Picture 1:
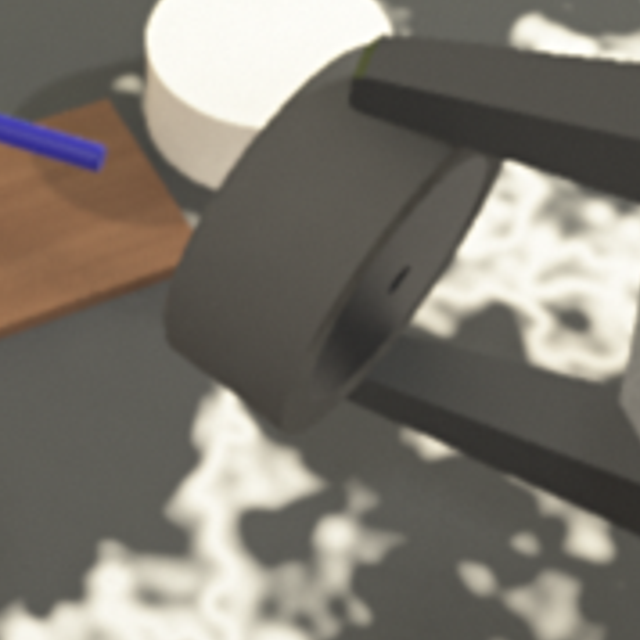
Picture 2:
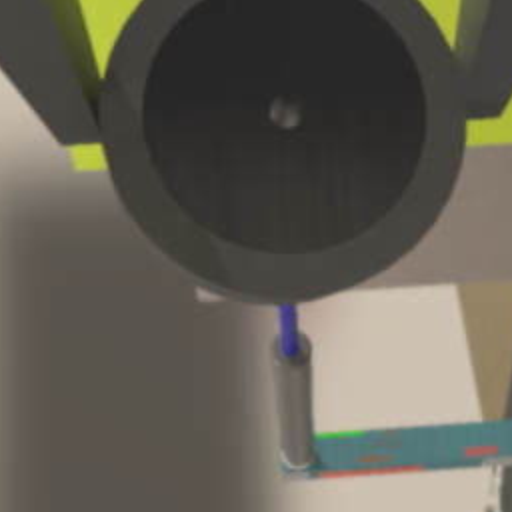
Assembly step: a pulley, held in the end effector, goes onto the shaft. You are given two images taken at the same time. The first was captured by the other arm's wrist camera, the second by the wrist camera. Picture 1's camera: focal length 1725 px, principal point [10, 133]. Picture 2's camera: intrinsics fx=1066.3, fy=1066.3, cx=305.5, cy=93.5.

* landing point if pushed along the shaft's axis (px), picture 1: [108, 145]
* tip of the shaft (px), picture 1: [101, 159]
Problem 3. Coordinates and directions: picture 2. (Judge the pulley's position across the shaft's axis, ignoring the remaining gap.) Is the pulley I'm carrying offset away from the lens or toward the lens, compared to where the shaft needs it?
It's offset away from the lens.
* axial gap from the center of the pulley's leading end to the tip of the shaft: 20.6 mm
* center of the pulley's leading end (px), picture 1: [277, 196]
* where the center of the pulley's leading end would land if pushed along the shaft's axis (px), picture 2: [279, 208]
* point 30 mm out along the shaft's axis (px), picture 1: [351, 235]
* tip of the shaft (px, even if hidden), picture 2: [281, 222]
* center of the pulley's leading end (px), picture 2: [273, 139]
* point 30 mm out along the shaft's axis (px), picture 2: [273, 118]
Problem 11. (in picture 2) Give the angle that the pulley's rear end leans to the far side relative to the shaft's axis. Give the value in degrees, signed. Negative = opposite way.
-17.7
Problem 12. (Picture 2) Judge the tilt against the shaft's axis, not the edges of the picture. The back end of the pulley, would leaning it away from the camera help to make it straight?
Yes
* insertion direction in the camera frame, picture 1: [-0.91, -0.28, 0.32]
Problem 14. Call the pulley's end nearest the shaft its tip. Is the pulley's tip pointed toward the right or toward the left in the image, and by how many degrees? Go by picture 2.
Toward the left, 5.9°
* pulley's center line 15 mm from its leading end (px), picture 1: [386, 271]
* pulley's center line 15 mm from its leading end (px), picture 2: [285, 113]
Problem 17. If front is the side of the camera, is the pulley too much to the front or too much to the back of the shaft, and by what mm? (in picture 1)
Too much to the back, 1.3 mm.
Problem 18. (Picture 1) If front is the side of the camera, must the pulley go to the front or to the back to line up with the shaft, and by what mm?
To the front, 1.3 mm.
